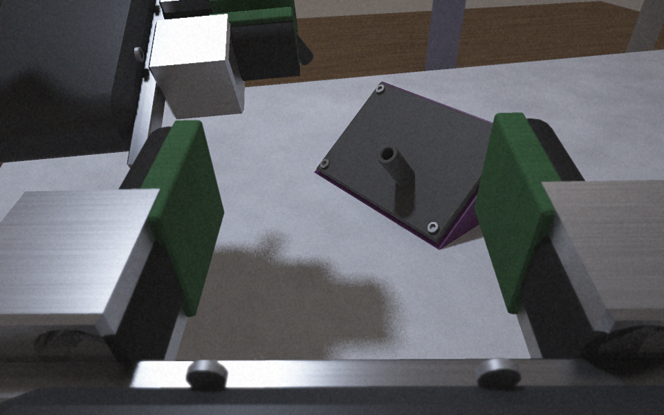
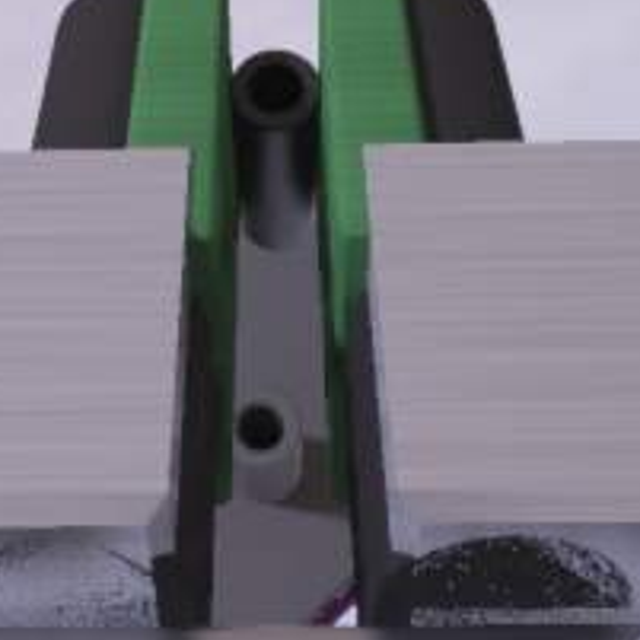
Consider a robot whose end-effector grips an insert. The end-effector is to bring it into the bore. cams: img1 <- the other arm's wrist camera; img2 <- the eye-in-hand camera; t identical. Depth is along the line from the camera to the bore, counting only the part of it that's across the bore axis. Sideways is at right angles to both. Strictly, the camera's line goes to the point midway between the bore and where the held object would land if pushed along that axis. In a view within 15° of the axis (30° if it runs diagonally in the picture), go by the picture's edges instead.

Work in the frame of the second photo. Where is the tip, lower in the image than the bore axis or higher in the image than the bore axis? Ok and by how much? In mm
Lower, 1.1 mm

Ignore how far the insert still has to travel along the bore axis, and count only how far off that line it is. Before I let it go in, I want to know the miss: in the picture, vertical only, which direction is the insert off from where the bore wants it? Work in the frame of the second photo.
Down
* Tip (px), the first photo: [306, 58]
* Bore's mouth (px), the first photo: [387, 153]
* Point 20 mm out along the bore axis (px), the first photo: [371, 134]
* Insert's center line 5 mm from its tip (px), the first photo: [299, 50]
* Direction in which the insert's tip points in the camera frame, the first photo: [0.48, 0.40, 0.78]
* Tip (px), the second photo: [276, 215]
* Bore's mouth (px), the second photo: [261, 426]
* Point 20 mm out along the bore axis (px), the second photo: [258, 391]
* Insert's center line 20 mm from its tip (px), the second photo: [275, 111]
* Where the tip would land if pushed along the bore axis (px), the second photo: [280, 433]
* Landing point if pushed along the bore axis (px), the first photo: [385, 158]

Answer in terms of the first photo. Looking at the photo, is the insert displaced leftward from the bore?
Yes
